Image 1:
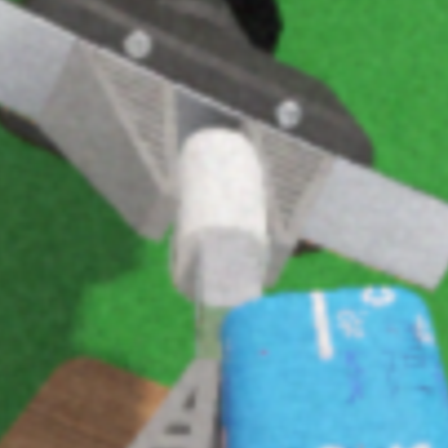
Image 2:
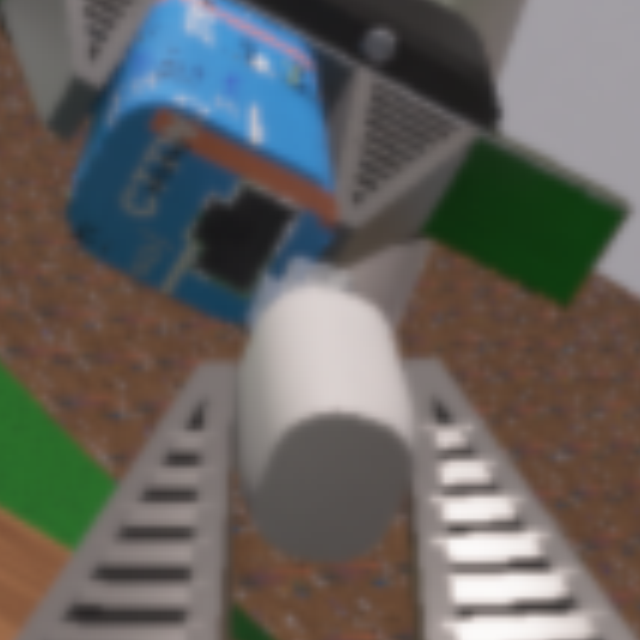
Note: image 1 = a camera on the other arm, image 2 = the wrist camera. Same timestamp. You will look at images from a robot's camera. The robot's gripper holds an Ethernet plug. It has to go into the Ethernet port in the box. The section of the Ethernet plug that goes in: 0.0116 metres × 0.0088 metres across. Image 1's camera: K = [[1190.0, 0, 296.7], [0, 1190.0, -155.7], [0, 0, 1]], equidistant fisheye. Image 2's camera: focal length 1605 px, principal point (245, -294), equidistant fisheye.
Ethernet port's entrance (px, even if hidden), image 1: (283, 353)
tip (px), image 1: (222, 333)
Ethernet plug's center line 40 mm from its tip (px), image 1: (215, 170)
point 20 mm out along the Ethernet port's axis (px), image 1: (274, 264)
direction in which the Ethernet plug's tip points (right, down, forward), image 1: [0.08, 0.36, -0.93]
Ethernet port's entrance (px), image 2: (245, 239)
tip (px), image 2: (303, 308)
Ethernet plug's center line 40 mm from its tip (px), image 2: (331, 485)
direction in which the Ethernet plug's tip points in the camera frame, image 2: [-0.03, -0.04, 1.00]
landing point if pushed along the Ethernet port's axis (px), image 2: (301, 282)
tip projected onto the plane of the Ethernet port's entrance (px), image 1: (224, 366)
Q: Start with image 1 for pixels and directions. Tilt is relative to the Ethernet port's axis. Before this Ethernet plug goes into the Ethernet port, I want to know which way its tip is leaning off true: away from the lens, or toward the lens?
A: Away from the lens
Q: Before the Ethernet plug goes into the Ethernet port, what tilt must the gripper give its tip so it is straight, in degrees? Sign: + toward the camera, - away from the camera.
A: +2°
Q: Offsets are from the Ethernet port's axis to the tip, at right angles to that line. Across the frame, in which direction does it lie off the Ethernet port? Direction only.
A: left
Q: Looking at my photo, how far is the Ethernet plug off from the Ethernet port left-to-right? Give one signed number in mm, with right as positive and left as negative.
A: -8 mm
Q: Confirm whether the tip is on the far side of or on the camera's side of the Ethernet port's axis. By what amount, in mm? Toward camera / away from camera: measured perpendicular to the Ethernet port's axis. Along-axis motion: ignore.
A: far side, 2 mm
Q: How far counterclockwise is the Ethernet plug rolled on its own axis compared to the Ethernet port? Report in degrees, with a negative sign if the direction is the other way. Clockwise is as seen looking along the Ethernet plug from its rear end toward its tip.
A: 9
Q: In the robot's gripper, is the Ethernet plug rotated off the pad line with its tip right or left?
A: right
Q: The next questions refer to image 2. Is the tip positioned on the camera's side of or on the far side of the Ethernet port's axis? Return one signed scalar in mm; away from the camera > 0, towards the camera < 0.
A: 6
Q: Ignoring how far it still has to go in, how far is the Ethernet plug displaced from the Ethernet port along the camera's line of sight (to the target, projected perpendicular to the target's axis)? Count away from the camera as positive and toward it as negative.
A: +6 mm
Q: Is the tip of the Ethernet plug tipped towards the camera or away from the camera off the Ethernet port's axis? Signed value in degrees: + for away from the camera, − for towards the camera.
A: 2
